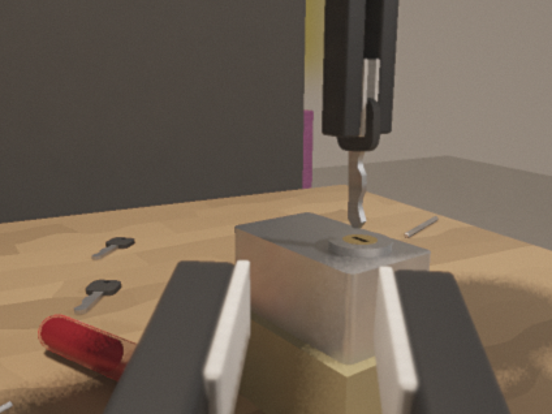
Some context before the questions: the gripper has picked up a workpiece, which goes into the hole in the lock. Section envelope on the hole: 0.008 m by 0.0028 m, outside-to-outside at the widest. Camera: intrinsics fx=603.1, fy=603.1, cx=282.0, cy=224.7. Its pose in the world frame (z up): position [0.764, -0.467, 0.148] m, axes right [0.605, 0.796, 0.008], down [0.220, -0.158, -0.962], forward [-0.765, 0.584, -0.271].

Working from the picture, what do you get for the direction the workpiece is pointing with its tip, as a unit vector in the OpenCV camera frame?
[0.02, 0.98, 0.18]

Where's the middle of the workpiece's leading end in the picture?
(357, 227)

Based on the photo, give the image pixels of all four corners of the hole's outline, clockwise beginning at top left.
(350, 237), (355, 236), (369, 241), (364, 242)

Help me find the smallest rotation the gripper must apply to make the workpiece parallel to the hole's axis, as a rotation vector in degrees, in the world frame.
[2, 5, 0]

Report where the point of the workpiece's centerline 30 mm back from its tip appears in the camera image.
(357, 150)

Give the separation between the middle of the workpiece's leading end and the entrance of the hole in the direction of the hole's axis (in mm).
5.1 mm

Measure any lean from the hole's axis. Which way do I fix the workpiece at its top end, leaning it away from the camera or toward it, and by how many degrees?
Toward the camera, 5.1°

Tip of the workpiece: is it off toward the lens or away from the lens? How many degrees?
Toward the lens, 5.1°

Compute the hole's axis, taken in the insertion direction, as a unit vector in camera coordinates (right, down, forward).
[-0.01, 0.96, 0.27]

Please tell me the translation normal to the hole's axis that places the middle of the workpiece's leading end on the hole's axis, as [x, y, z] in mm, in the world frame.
[-0.3, 2.1, 0.0]

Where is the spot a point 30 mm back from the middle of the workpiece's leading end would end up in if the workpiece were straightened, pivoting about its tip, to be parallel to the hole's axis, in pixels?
(360, 150)

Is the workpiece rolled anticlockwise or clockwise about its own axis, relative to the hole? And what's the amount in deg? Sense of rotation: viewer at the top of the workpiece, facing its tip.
Can't tell exactly from this view: somewhere between 18.0° clockwise and 13.0° anticlockwise. I'd look again from closer, or from another side.

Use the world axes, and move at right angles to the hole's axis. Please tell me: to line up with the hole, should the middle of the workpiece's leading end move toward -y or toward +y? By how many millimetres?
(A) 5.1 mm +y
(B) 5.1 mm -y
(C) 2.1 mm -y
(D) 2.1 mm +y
D

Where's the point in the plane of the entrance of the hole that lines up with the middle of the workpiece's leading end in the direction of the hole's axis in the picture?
(356, 240)

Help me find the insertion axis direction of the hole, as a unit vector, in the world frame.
[0.00, 0.00, -1.00]

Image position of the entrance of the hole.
(360, 239)
